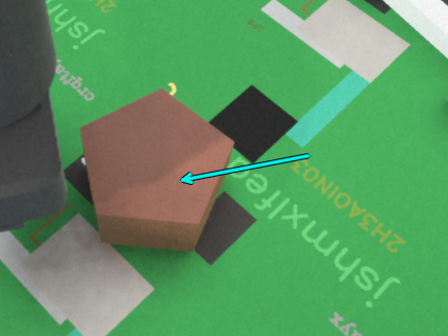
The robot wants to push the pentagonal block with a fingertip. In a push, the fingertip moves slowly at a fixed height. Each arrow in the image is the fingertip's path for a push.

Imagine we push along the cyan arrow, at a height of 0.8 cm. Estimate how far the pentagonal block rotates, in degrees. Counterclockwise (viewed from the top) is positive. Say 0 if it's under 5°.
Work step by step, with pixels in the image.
The push goes from (308, 155) to (182, 179).
In the image, it goes mostly left.
The center of mass is at (153, 174). Projected to the push's height, it's at (153, 183).
The push's line passes through the center of mass.
Pushing left, through the center of mass, slides it with almost no turn.
Answer: 0
